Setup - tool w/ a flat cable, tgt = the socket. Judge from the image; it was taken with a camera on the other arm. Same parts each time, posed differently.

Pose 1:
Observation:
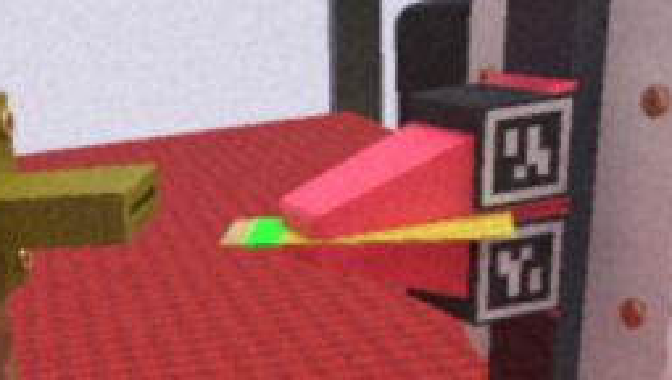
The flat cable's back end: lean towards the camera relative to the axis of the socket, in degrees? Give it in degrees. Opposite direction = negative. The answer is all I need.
0
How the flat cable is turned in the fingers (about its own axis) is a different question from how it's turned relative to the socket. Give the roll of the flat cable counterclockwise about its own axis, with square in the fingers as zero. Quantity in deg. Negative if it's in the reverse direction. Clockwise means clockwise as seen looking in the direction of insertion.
0
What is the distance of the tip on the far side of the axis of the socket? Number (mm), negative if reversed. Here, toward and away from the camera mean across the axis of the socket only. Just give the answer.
1.2
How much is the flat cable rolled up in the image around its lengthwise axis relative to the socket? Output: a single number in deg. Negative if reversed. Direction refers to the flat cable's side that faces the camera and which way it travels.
-1
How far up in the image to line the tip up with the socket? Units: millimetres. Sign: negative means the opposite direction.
6.3

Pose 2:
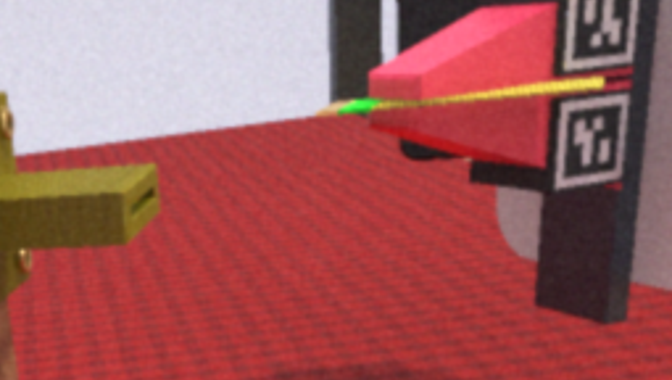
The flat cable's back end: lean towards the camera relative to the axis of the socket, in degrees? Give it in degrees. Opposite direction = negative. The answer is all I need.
7
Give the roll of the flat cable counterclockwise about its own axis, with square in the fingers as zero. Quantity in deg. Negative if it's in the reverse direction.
0
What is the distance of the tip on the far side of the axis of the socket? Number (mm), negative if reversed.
24.8
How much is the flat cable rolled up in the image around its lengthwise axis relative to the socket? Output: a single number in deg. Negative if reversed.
3
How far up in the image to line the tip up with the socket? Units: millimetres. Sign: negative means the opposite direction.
-14.1

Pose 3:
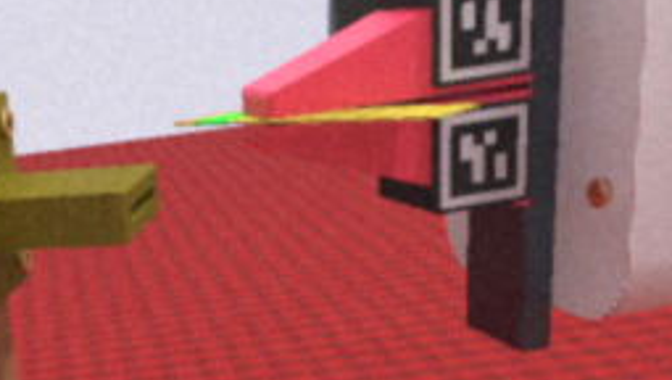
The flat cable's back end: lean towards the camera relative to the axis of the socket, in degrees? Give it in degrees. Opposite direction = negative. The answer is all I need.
21
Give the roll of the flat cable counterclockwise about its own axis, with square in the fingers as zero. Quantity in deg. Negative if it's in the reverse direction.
-3
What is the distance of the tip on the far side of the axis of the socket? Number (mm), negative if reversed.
6.6
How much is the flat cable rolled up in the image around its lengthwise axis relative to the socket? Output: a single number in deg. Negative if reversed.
3
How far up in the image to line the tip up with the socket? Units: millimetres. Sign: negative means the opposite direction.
-13.7

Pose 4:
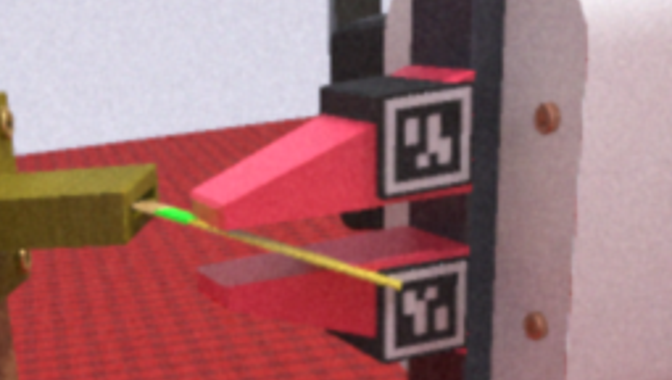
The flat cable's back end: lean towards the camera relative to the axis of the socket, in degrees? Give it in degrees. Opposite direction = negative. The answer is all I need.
-2
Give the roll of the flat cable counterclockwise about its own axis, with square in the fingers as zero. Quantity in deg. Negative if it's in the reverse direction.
-13
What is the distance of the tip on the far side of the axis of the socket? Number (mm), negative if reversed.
-2.1
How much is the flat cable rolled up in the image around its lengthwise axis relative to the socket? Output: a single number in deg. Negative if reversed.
12
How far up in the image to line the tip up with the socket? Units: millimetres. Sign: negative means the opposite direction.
0.3
